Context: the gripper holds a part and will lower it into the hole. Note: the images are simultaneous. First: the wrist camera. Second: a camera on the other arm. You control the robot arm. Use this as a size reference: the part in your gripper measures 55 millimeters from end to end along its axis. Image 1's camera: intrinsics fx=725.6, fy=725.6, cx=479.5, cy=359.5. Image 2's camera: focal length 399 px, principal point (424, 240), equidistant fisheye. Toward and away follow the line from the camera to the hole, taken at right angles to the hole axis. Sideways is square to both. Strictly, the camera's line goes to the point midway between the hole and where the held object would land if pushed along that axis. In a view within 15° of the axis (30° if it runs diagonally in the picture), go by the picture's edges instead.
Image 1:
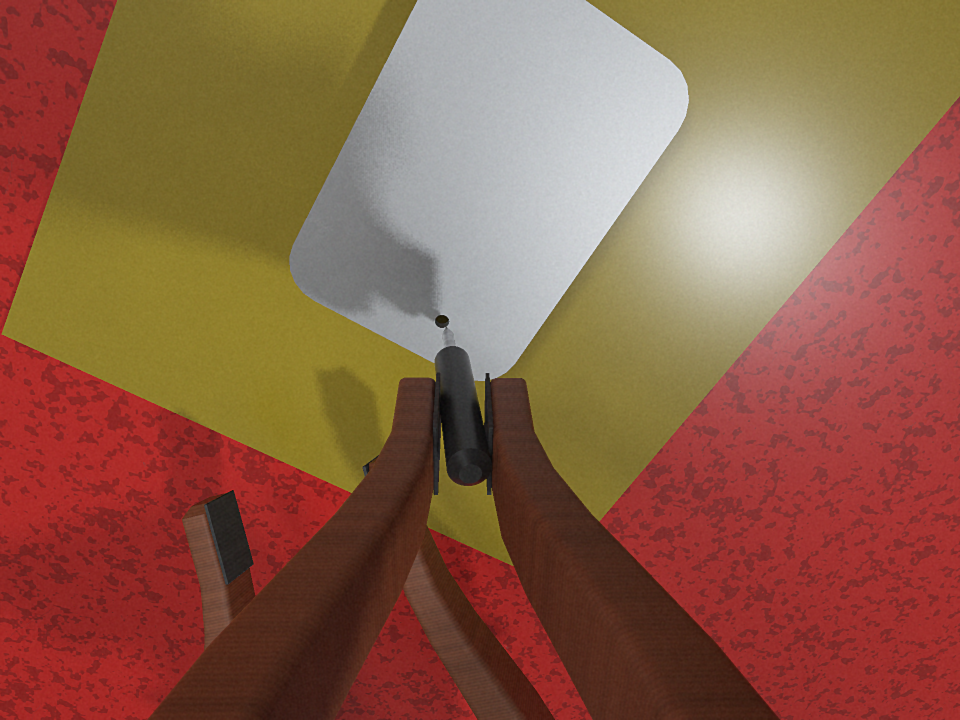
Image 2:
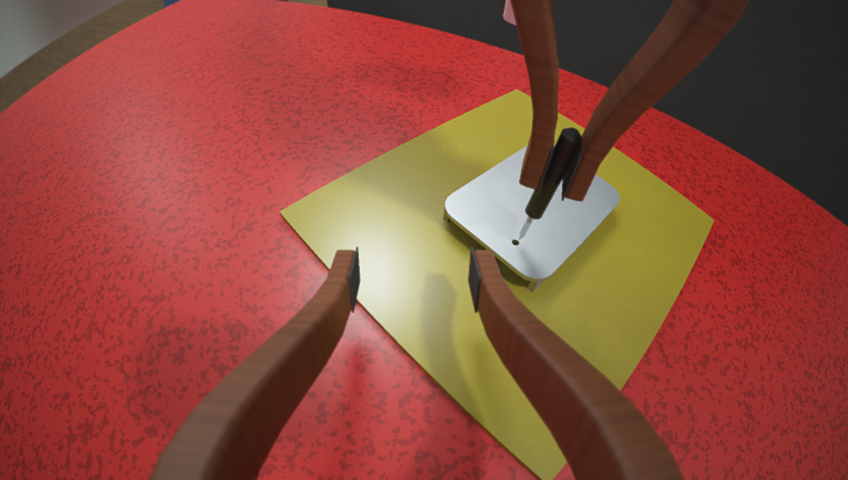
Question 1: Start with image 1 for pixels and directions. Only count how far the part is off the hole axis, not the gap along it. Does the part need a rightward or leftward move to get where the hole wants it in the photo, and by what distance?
Leftward, 1.1 mm

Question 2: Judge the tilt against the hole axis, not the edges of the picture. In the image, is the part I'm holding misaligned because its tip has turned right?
No
